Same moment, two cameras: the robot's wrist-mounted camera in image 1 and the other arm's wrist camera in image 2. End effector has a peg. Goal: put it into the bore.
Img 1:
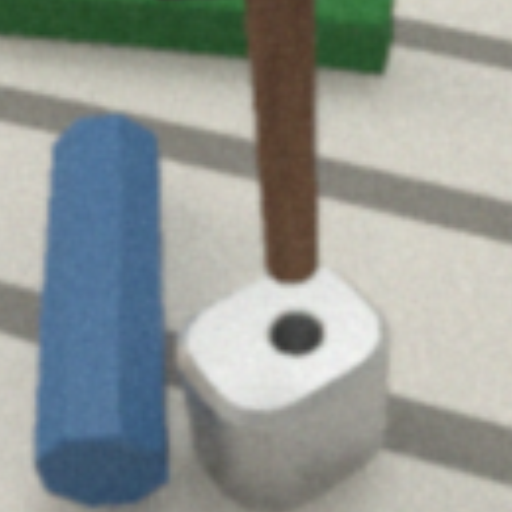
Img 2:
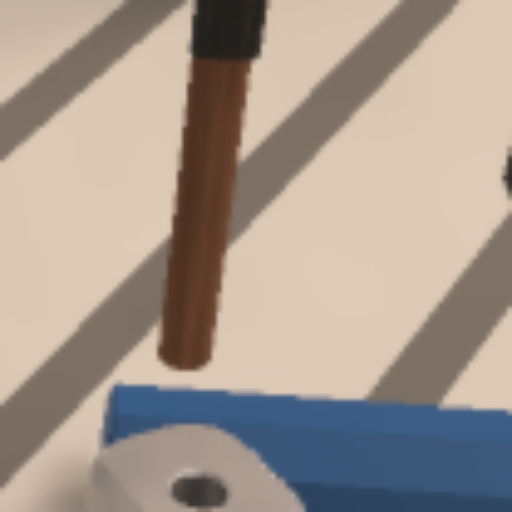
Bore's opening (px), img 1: (296, 332)
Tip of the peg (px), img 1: (292, 266)
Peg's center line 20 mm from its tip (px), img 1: (286, 153)
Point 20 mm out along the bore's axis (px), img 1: (292, 235)
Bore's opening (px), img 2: (199, 489)
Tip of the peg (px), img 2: (184, 358)
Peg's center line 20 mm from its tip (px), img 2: (201, 215)
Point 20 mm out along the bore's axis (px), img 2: (223, 361)
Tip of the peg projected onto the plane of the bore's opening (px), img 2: (162, 484)
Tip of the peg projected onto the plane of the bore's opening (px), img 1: (296, 361)
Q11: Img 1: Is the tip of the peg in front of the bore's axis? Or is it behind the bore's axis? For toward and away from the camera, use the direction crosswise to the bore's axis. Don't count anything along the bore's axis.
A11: In front
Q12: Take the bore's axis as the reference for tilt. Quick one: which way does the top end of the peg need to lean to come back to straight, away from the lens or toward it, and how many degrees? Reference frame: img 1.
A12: Away from the lens, 2°
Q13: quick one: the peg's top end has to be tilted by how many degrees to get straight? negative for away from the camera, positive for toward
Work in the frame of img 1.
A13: -2°
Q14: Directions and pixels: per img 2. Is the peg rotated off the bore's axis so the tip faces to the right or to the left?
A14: Right
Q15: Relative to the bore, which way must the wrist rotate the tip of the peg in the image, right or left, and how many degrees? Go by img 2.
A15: Left, 2 degrees
